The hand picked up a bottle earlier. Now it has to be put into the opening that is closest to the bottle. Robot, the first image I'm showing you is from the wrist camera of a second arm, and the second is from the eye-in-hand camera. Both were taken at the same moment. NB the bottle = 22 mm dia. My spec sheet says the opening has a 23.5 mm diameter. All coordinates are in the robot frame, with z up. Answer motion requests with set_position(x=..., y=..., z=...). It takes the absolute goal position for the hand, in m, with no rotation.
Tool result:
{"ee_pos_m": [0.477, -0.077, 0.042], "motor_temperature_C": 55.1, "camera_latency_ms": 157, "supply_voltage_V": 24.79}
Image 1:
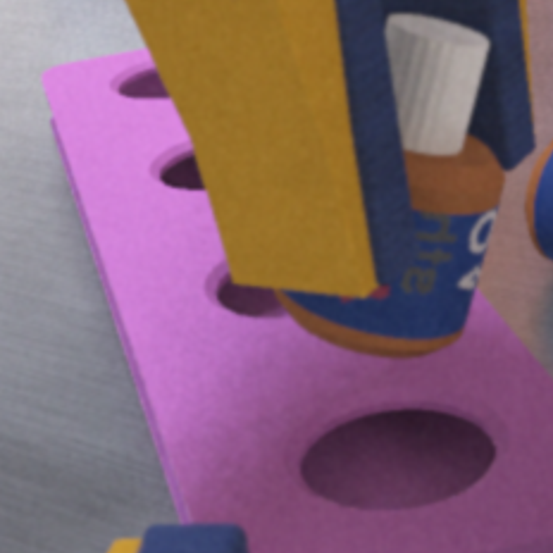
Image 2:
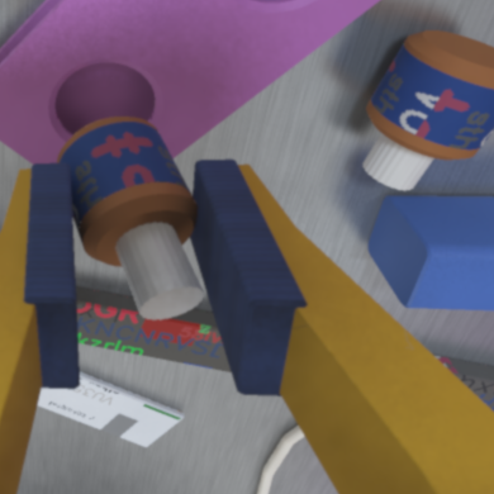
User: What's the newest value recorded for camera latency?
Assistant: 157 ms
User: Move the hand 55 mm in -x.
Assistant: set_position(x=0.422, y=-0.077, z=0.042)
